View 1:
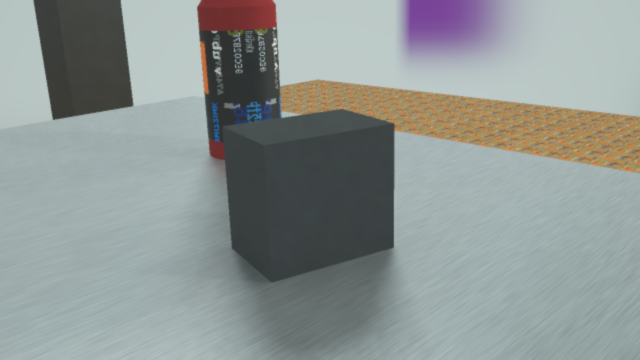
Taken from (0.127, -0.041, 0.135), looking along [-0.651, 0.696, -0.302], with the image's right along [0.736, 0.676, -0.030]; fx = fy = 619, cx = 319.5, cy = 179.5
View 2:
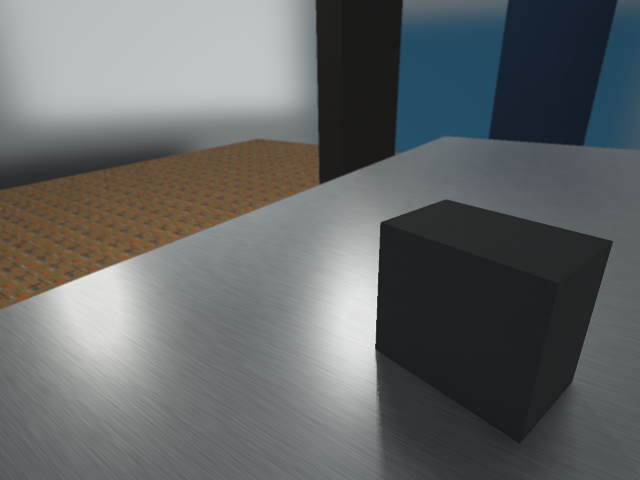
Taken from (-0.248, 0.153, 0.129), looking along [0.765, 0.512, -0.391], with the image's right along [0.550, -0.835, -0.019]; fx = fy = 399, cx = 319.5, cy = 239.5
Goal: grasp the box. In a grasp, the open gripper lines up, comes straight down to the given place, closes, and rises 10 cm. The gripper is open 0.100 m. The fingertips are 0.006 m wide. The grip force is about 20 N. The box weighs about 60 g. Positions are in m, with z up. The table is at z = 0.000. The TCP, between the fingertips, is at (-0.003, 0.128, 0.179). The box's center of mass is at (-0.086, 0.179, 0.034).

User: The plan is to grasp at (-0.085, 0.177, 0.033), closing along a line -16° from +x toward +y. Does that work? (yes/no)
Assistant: yes
